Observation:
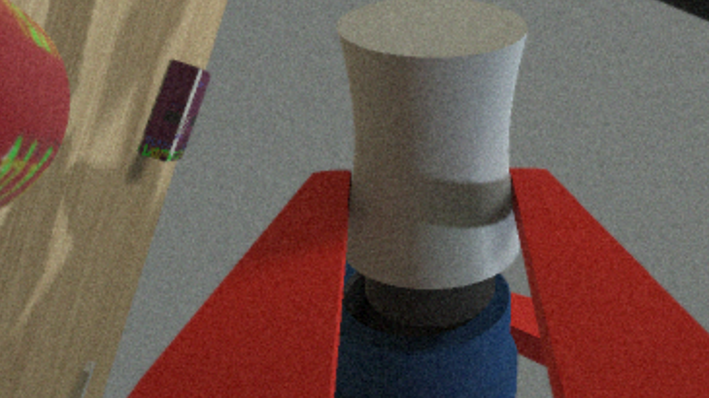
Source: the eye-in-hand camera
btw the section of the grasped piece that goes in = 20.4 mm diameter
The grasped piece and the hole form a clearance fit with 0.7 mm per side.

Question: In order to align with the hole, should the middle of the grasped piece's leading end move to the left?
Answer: yes
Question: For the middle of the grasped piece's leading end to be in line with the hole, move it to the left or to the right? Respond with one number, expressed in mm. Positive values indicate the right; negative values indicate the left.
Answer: -2
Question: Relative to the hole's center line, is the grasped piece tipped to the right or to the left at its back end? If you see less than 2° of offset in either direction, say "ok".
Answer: ok
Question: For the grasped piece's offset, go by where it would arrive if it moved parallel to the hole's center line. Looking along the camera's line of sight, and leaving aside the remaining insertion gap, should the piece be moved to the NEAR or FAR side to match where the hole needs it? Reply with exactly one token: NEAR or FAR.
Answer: FAR
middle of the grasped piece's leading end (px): [430, 291]
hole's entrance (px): [415, 292]
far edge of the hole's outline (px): [416, 256]
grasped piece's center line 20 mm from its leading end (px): [431, 176]
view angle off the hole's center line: 56°
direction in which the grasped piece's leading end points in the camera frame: [-0.03, 0.95, 0.31]
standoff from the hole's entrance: 3 mm
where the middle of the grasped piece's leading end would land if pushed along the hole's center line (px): [430, 306]
